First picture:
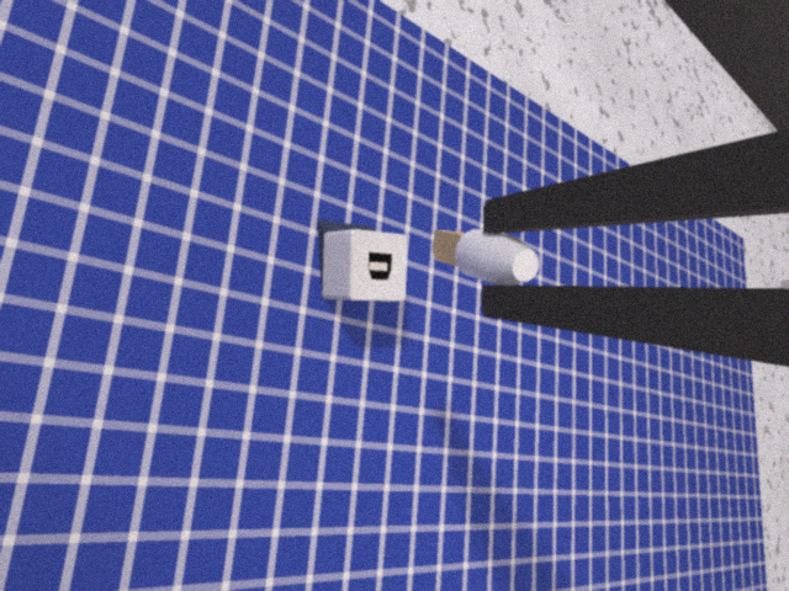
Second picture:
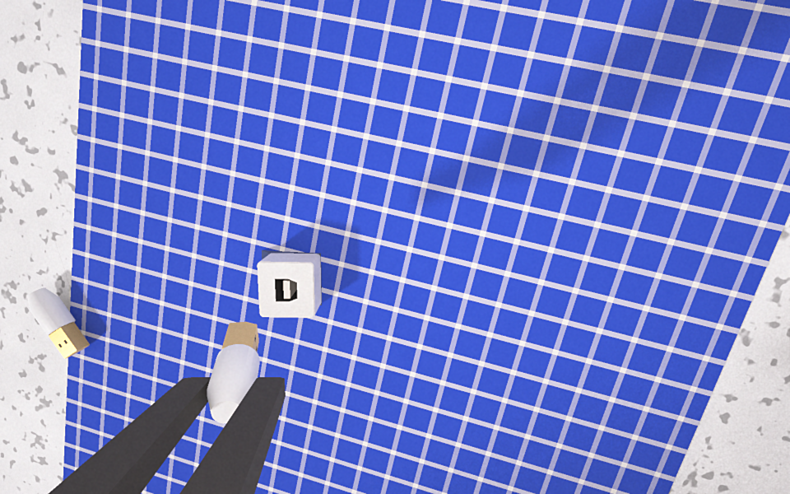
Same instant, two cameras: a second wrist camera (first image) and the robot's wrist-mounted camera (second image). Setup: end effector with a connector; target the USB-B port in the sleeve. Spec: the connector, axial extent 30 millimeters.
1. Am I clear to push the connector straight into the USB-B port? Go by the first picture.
Not yet. Swing the connector's rear end 10° toward the top of the picture and 13° further from the camera, pivoting on its tip. Shift the connector 4.7 mm toward the bottom of the picture and 2.9 mm further from the camera. Then guide it straight in.
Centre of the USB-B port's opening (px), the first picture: (380, 266)
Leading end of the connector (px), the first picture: (446, 245)
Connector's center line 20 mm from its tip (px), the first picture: (494, 257)
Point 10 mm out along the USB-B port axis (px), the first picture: (402, 265)
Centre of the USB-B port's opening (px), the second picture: (286, 290)
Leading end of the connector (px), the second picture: (244, 333)
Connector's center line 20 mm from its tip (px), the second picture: (233, 380)
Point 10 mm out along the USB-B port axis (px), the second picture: (278, 299)
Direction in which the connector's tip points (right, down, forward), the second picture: [-0.18, -0.40, 0.90]
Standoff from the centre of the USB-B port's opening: 30.3 mm
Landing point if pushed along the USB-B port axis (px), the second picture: (274, 299)
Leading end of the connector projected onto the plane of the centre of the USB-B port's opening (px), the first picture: (371, 250)
